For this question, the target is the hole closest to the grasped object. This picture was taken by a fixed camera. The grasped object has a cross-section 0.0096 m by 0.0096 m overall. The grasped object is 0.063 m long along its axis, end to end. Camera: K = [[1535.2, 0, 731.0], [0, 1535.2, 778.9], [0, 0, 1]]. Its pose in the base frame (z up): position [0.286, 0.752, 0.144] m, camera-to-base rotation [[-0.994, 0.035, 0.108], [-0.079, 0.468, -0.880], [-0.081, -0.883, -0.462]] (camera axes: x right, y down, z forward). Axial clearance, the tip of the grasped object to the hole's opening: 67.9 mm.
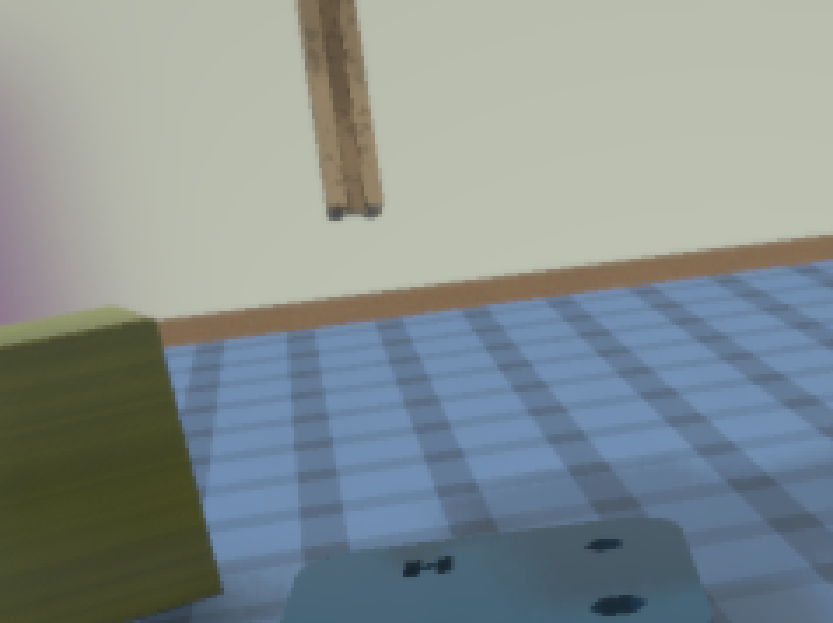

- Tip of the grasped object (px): (355, 213)
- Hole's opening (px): (428, 567)
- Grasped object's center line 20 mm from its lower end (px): (338, 97)
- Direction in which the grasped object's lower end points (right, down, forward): [0.11, 0.98, 0.15]
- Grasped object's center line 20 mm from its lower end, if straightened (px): (333, 93)
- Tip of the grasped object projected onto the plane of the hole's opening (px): (420, 568)

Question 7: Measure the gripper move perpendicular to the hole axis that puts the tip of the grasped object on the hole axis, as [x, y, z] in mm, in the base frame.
[-1.4, -0.4, 0.0]

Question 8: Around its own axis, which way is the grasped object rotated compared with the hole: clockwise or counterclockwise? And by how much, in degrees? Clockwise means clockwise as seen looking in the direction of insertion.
Can't tell exactly from this view: somewhere between 6 deg counterclockwise and 36 deg counterclockwise. A closer look or another angle would help.

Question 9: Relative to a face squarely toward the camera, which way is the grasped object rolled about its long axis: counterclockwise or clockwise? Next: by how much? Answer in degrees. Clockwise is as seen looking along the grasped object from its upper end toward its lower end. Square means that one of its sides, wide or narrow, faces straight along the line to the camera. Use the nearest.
Hard to tell from this view: probably between 14 deg clockwise and 17 deg counterclockwise. A closer look or another angle would help.

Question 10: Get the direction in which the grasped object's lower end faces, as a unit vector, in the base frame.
[-0.06, 0.32, -0.95]

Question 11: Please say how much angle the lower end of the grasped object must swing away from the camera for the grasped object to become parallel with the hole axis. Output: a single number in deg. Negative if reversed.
19

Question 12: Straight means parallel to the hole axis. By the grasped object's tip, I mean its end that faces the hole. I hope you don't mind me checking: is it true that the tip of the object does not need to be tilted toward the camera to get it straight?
Yes

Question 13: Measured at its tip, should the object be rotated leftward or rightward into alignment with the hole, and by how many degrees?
Rightward, 2°

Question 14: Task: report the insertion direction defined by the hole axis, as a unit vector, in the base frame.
[0.00, 0.00, -1.00]
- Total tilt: 19 deg
